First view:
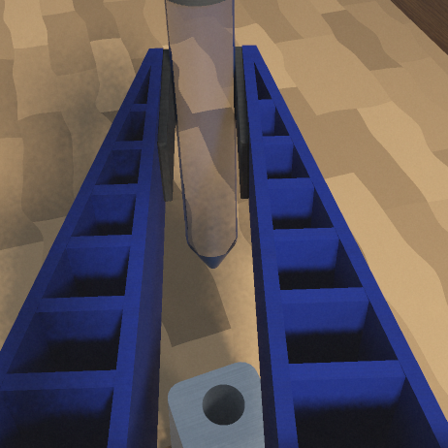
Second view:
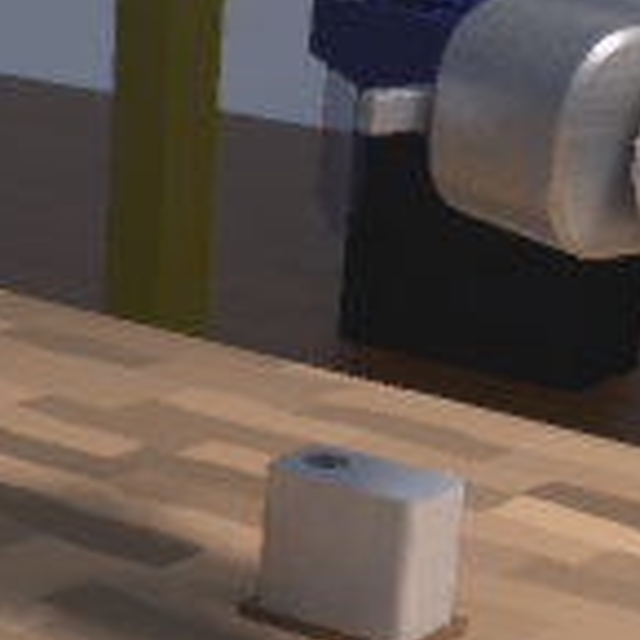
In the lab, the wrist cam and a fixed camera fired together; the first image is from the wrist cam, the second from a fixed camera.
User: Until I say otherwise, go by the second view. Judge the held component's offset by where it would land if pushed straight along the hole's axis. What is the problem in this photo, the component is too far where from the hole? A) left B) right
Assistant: A

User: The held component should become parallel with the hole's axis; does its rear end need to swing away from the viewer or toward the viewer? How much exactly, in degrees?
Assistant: 4 degrees away

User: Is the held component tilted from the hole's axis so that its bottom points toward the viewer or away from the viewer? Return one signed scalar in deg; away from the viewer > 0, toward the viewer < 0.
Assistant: 4

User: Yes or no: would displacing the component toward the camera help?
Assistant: No

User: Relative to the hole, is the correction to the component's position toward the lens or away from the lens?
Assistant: Away from the lens

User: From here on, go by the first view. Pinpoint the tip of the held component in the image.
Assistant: (213, 263)

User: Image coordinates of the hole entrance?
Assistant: (223, 404)

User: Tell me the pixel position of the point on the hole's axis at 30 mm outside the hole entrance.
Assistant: (224, 349)

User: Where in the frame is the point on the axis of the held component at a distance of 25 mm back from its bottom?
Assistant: (209, 199)

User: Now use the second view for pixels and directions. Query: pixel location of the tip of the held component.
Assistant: (334, 232)

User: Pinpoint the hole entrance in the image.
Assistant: (325, 461)

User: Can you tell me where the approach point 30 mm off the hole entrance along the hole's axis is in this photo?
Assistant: (333, 362)

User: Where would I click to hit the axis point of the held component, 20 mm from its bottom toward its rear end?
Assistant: (341, 163)

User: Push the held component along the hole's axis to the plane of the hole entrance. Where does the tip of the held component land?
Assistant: (316, 462)

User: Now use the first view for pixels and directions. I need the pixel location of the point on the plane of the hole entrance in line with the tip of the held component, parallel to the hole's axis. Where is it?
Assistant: (213, 403)

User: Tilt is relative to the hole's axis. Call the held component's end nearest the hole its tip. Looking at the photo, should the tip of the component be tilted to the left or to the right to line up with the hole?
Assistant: To the left.

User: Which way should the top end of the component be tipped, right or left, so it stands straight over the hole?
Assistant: It should be tipped right.
